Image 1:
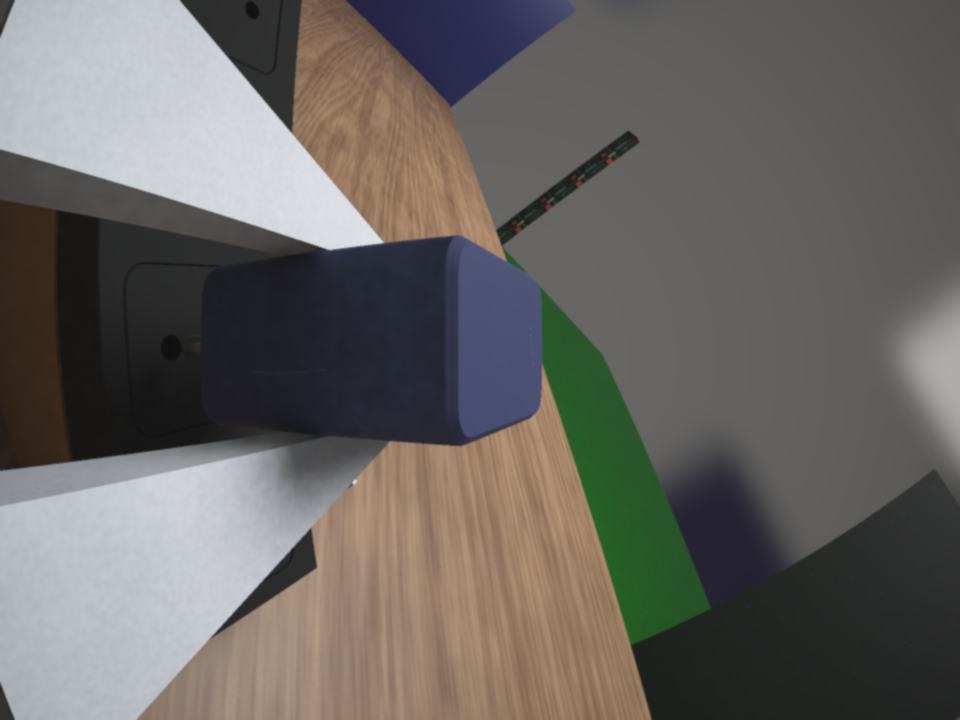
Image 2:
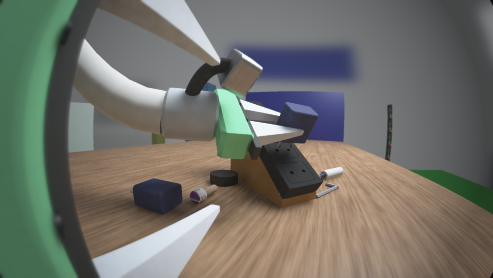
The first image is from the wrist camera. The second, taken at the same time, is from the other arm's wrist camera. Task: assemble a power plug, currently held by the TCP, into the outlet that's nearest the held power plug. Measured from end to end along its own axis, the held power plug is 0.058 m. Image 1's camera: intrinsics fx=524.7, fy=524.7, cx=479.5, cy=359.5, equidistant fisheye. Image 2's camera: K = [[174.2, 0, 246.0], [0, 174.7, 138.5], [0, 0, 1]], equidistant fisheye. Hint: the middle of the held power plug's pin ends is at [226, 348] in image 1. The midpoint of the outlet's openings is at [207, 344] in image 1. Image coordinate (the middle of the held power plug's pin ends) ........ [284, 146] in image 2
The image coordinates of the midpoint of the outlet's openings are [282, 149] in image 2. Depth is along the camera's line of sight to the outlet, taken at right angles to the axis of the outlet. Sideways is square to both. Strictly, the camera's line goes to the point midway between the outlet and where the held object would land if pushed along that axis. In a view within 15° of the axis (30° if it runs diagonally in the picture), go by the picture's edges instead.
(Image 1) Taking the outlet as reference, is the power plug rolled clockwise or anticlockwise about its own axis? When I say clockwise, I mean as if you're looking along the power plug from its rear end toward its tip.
clockwise
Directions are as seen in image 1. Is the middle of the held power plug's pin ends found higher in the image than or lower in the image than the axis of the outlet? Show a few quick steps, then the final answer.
Tip at [226, 348], outlet at [207, 344]
Gap along the axis ≈ 6.1 mm
Pushed straight in, it lands at [207, 348]
Its miss has a component of 4.5 px toward the bottom of the picture
Scale that way ≈ 4.92 px/mm
Offset = 4.5 / 4.92 = 0.9 mm
Final answer: lower
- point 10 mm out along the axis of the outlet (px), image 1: [239, 343]
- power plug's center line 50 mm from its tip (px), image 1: [460, 344]
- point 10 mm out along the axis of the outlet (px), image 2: [285, 144]
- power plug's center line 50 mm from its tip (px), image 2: [299, 114]
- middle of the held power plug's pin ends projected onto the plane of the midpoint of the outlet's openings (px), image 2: [283, 150]
